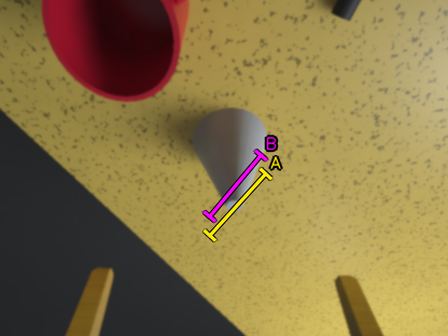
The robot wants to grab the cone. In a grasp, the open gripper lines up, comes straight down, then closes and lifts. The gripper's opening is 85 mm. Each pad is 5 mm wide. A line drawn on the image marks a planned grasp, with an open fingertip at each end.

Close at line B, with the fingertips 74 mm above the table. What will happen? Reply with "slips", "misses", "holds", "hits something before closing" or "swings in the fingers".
holds
